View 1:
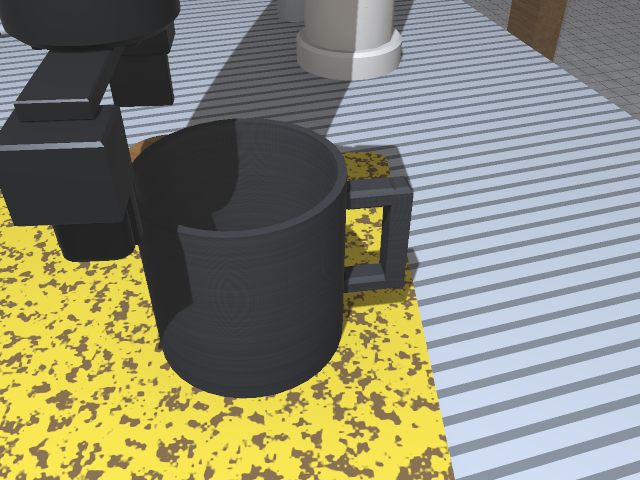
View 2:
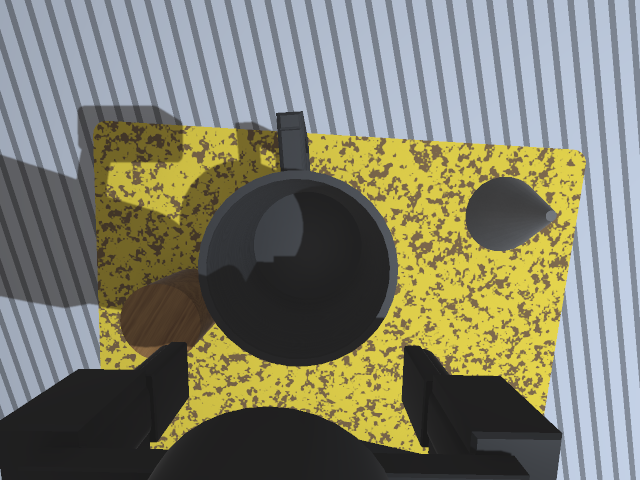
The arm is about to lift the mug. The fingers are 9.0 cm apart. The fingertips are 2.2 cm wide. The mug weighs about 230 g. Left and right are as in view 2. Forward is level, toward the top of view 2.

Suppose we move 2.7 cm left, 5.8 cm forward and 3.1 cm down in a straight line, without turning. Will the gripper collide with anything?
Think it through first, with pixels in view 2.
Path of the gripper's tip: (295, 371) to (246, 229)
Height above the table: 9.2 cm to 6.1 cm
After 1.6 cm, a finger hits the mug at (387, 310).
Answer: Yes.
